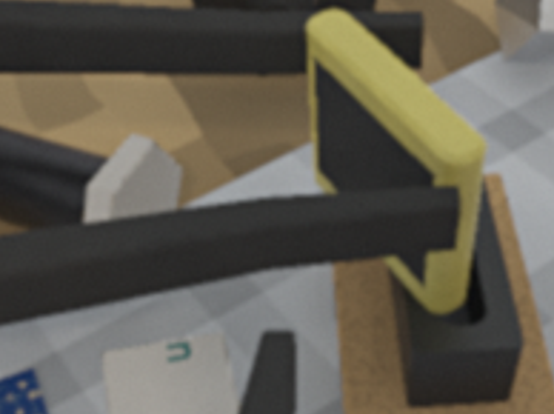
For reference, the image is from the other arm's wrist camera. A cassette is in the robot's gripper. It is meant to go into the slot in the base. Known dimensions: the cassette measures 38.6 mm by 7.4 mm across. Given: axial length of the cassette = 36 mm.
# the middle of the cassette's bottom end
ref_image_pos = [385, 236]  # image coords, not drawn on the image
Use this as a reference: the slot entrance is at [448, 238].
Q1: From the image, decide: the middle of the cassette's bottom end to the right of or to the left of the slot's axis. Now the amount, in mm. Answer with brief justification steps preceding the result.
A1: Lower end at [385, 236], slot at [448, 238]
Gap along the axis ≈ 1.3 mm
Pushed straight in, it lands at [385, 241]
Its miss has a component of 62.3 px to the left
Scale that way ≈ 5.73 px/mm
Offset = 62.3 / 5.73 = 10.9 mm
Answer: 10.9 mm left
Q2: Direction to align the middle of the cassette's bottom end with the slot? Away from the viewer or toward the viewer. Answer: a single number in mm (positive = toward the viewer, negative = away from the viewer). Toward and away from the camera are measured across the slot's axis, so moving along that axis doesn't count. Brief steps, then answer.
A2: Lower end at [385, 236], slot at [448, 238]
Gap along the axis ≈ 1.3 mm
Pushed straight in, it lands at [385, 241]
Its miss has a component of 8.6 px toward the viewer
Scale that way ≈ 4.11 px/mm
Offset = 8.6 / 4.11 = 2.1 mm
Answer: -2.1
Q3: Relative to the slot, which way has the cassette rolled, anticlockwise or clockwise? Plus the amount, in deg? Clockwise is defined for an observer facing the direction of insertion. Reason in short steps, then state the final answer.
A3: Across its lower end, its midline runs from [372, 243] to [398, 229]
Matched to the slot, that would run from [369, 237] to [401, 235]
So it's rolled about 30° anticlockwise
Answer: 30° anticlockwise
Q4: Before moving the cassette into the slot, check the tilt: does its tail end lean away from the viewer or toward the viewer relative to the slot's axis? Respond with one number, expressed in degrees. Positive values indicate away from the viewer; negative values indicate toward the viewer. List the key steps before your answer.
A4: If it were straight, the cassette would be seen about 44° from end-on
It's seen about 40° from end-on
Its tail end leans 44 - 40 = 4° toward the viewer, so its lower end points away from the viewer
Answer: -4
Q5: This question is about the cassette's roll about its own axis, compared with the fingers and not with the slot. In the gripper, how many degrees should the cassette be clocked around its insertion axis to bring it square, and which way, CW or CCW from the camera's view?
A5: 30° CW
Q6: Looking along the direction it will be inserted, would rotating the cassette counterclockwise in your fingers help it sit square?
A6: No
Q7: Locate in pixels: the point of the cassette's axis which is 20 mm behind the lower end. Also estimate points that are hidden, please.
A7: [388, 155]
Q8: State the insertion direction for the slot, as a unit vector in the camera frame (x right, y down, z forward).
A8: [0.02, 0.72, 0.69]
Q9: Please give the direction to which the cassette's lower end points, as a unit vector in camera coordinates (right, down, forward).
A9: [0.04, 0.66, 0.75]
